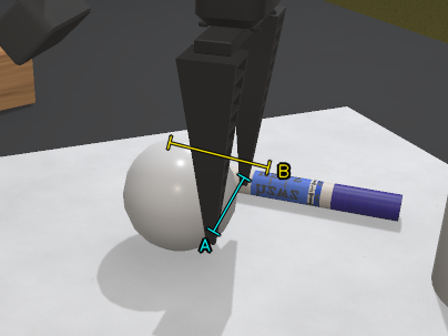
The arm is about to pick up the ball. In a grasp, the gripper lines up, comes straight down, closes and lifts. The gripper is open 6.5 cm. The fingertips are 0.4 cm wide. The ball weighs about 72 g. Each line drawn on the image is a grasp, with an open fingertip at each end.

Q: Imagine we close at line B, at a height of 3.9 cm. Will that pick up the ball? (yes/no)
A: no
